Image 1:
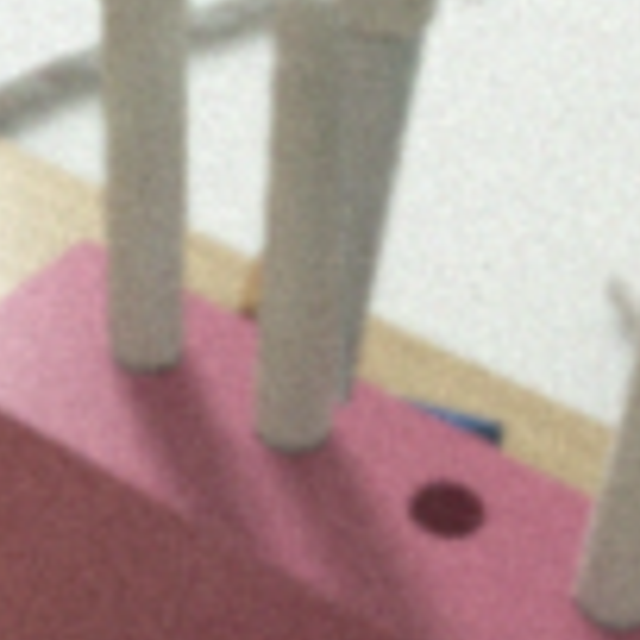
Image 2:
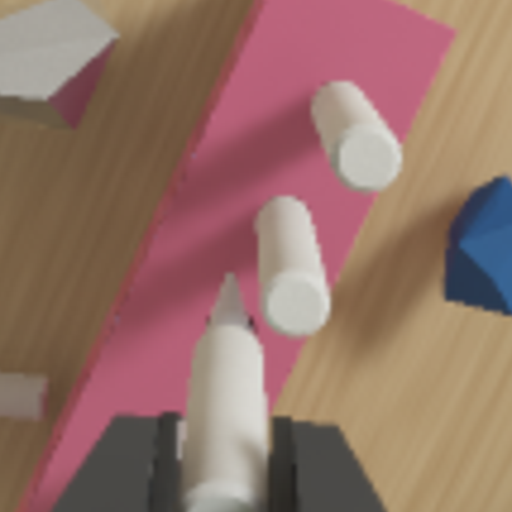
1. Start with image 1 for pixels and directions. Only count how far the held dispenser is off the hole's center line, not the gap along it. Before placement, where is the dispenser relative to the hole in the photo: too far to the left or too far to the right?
It's too far to the left.
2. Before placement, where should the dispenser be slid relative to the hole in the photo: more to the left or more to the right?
It should be slid more to the right.
